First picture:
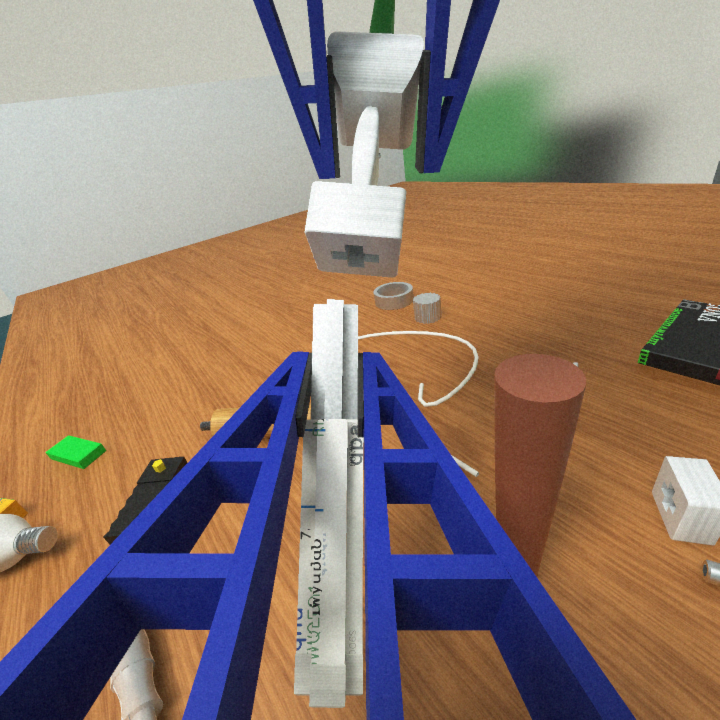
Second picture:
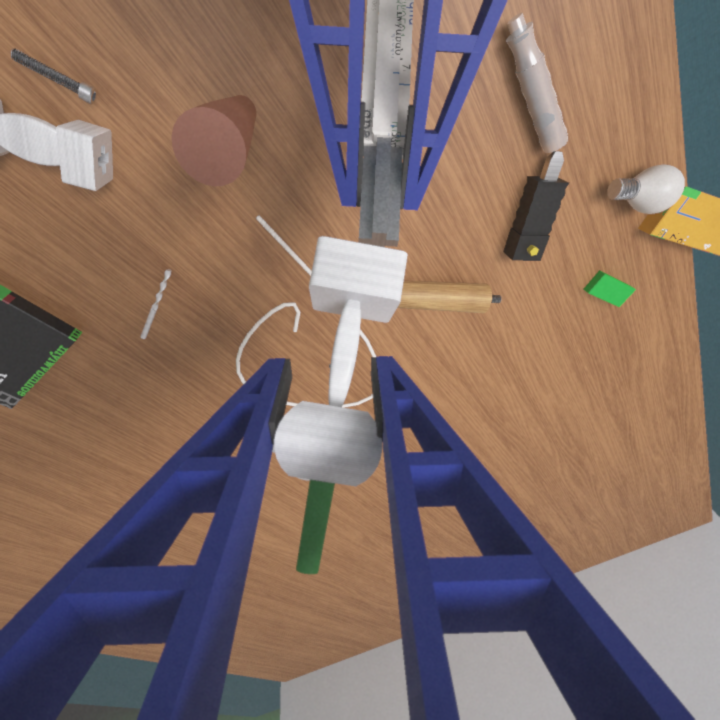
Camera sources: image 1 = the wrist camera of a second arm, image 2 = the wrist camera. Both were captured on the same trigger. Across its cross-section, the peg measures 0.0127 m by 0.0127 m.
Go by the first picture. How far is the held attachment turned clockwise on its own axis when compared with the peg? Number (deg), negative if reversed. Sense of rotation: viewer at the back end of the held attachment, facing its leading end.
3.1
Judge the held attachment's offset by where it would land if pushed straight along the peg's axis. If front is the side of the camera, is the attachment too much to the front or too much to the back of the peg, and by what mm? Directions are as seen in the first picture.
Too much to the front, 10 mm.
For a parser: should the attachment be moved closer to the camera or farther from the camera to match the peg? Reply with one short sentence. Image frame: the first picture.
It should be moved farther from the camera.
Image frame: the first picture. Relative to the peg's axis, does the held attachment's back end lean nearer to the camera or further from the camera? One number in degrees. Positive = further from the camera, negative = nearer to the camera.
-0.1
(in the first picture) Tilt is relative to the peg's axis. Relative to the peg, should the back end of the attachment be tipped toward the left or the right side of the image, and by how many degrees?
Toward the left side, 6.3 degrees
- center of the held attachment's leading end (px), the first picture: (355, 256)
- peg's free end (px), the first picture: (336, 307)
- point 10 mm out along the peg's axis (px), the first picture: (337, 274)
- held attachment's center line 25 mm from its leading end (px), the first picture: (365, 175)
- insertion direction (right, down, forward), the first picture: [-0.01, 0.98, -0.18]
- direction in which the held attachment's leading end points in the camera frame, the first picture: [-0.11, 0.98, -0.18]
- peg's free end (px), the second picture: (378, 242)
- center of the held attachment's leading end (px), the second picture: (360, 261)
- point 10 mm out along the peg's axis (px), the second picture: (376, 272)
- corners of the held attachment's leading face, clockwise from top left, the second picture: (317, 234), (408, 251), (394, 283), (320, 269)
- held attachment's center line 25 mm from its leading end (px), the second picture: (345, 344)
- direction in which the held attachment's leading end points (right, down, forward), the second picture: [0.16, -0.97, 0.15]
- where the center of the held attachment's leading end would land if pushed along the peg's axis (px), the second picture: (362, 226)
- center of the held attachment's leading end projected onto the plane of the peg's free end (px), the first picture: (354, 295)
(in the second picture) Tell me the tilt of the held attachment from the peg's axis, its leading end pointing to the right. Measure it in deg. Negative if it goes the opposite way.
6.3
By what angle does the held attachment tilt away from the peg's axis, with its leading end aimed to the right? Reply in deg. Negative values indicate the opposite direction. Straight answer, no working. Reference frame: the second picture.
6.3
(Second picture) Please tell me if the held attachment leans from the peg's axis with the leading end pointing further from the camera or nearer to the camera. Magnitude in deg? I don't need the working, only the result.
0.0 deg
